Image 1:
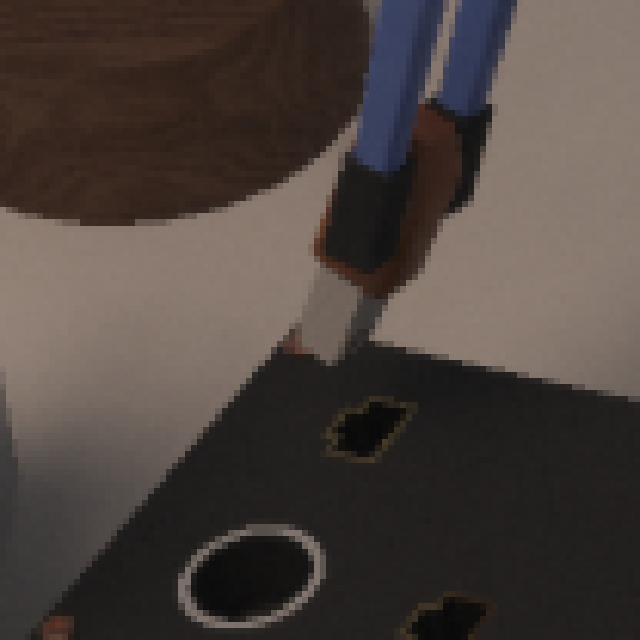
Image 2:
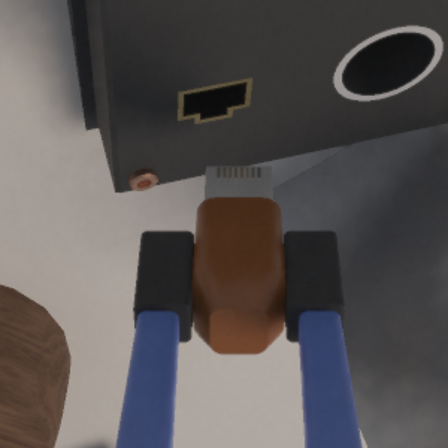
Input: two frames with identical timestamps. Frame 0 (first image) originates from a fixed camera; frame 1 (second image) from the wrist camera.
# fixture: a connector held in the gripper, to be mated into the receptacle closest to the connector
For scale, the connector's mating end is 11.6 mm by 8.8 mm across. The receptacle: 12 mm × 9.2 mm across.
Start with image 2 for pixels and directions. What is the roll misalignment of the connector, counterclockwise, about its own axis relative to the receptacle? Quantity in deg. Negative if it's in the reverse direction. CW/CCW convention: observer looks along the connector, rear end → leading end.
-1
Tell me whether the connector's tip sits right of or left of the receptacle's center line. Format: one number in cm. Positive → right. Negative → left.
-0.06
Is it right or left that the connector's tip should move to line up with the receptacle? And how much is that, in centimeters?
Right, 0.06 cm
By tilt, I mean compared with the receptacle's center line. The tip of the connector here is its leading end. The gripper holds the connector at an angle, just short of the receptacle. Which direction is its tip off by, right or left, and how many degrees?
Right, 10 degrees
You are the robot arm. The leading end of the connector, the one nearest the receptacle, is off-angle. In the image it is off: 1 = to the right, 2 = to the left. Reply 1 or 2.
1
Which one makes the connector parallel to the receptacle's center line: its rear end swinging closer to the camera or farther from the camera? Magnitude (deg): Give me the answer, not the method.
Farther, 29°
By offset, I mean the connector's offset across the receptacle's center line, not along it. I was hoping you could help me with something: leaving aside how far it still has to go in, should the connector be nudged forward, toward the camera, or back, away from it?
forward
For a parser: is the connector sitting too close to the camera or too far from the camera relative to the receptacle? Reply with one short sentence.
It is too far from the camera.
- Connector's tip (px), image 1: (334, 340)
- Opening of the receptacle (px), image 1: (371, 430)
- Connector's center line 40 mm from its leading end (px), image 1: (420, 123)
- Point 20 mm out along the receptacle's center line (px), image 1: (342, 327)
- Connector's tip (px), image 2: (238, 181)
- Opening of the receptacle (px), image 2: (214, 99)
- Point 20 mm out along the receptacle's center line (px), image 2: (245, 189)
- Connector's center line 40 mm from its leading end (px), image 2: (238, 331)
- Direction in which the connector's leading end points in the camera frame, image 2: [0.00, -0.49, 0.87]
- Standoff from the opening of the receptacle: 1.69 cm
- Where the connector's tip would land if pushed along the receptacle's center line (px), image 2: (213, 106)
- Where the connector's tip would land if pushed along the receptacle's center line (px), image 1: (359, 426)
